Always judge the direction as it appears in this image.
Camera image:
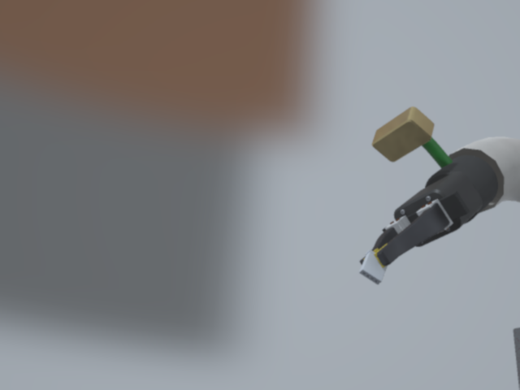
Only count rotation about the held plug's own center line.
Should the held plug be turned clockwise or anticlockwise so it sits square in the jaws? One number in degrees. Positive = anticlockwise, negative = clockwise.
-15

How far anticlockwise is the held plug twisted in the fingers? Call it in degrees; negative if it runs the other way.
15
